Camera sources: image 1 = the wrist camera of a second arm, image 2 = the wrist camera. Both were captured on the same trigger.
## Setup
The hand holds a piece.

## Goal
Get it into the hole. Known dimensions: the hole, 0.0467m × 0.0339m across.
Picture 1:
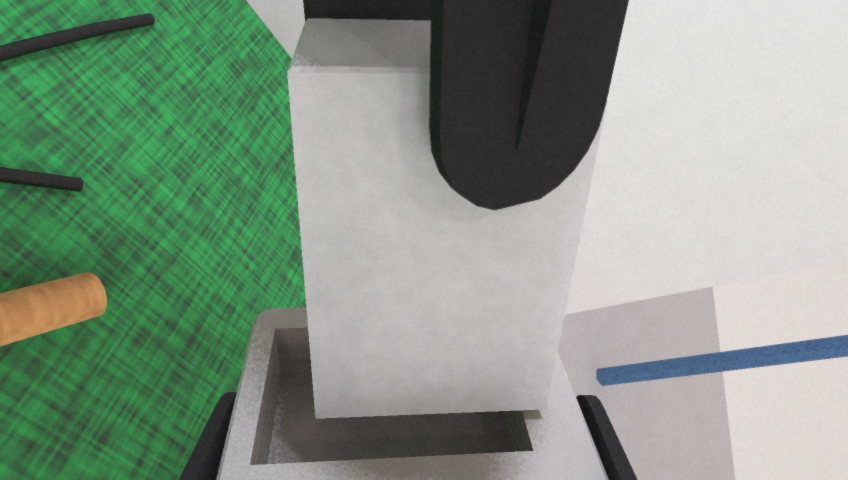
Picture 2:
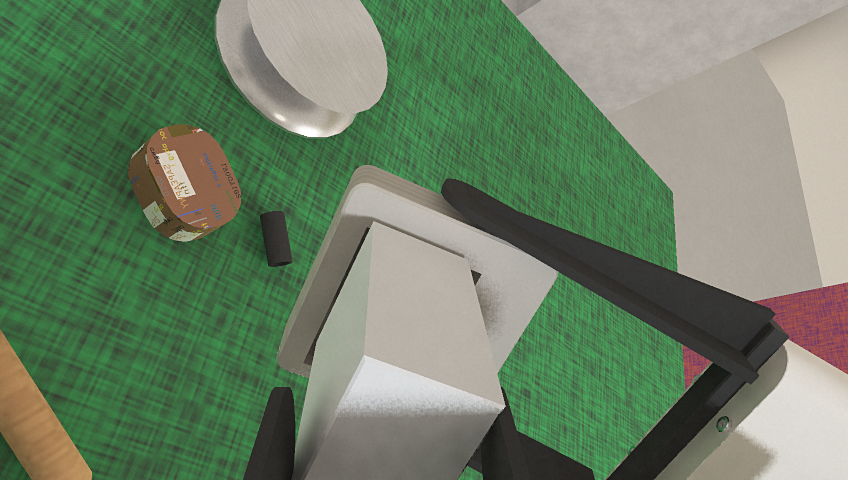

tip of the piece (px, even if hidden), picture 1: [425, 361]
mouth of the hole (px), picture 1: [390, 383]
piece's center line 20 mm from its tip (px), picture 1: [430, 275]
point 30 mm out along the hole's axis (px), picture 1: [390, 248]
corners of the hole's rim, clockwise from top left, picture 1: [275, 328], [496, 321], [533, 450], [249, 465]
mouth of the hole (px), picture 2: [390, 319]
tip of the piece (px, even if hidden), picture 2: [390, 300]
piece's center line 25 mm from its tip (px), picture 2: [390, 354]
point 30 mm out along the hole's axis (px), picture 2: [389, 387]
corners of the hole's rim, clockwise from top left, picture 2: [366, 227], [481, 274], [410, 400], [303, 362]
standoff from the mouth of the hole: 2.3 mm
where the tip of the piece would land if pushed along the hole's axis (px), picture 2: [390, 296]
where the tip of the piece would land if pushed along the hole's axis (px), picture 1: [425, 370]

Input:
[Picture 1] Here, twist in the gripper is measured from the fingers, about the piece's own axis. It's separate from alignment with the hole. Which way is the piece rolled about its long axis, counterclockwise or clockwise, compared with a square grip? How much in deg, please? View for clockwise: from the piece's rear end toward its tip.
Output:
23 degrees clockwise

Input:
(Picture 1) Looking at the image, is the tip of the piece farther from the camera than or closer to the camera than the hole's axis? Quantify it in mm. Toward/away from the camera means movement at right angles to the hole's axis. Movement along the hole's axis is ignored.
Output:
3.5 mm farther
